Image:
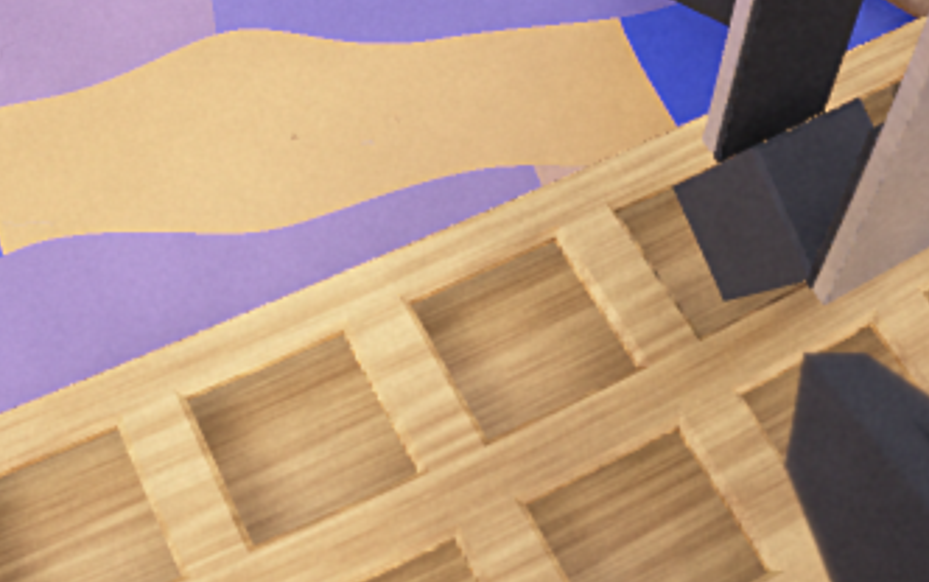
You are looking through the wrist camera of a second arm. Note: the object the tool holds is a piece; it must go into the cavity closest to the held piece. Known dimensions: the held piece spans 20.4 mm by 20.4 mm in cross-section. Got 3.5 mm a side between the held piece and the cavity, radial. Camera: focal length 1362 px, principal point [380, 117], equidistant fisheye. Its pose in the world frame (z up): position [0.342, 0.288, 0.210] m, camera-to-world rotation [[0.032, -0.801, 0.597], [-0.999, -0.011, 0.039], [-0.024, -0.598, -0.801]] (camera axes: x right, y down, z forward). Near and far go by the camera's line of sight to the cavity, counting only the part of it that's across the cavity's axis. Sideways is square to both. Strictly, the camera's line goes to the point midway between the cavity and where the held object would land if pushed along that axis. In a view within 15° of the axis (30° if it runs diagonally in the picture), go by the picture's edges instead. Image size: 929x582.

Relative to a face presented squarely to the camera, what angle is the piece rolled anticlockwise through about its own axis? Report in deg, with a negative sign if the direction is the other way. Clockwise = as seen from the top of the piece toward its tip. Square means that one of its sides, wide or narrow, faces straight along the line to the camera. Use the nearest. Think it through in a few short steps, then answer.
Across its tip, its midline runs from [723, 168] to [770, 272]
Square to the camera, that would run from [727, 166] to [766, 274]
So it's rolled about 5° anticlockwise
Final answer: +5

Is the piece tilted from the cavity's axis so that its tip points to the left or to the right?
Left

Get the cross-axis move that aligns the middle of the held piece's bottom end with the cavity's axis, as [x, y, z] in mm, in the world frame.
[1.2, 2.3, 0.0]

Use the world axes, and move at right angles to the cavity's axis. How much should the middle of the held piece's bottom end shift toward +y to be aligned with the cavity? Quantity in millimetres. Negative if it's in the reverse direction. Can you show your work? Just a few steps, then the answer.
Move to the right ≈ -2.6 mm, along [-0.39, -0.92, 0.00]
Move further from the camera ≈ 0.2 mm, along [0.92, -0.39, 0.00]
y: -2.6 × -0.92 + 0.2 × -0.39 = 2.3 mm
Final answer: +2.3

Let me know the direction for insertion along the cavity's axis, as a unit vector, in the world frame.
[0.00, 0.00, -1.00]

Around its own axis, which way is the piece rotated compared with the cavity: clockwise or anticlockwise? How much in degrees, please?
0°

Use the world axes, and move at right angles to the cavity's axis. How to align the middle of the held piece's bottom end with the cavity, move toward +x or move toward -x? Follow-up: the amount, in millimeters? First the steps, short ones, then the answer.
Move to the right ≈ -2.6 mm, along [-0.39, -0.92, 0.00]
Move further from the camera ≈ 0.2 mm, along [0.92, -0.39, 0.00]
x: -2.6 × -0.39 + 0.2 × 0.92 = 1.2 mm
Final answer: 1.2 mm +x

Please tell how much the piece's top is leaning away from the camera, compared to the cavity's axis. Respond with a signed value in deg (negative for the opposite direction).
-17

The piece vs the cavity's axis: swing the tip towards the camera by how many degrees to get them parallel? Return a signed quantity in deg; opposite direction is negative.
+17

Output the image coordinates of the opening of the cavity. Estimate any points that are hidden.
[725, 235]

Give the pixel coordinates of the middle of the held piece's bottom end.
[747, 220]

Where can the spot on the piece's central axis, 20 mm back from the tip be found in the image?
[801, 199]

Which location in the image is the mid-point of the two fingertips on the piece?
[815, 194]

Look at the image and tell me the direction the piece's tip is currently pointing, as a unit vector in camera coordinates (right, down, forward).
[-0.16, 0.22, 0.96]

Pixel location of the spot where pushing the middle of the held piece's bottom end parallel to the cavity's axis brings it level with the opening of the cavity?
[739, 241]

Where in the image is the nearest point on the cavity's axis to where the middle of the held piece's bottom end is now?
[732, 213]
